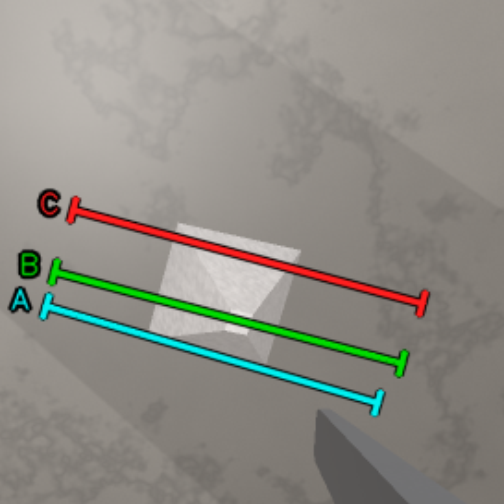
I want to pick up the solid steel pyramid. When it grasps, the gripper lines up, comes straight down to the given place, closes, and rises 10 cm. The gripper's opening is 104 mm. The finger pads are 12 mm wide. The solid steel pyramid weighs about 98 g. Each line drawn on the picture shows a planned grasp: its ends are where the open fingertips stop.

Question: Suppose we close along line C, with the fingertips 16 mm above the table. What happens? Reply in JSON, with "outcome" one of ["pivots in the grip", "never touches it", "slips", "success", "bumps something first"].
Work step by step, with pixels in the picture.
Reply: Open fingertips: [73, 209] and [422, 303]
Way in: clear.
Between the pads: nothing. They close 4 mm to the side of it.
Answer: {"outcome": "never touches it"}
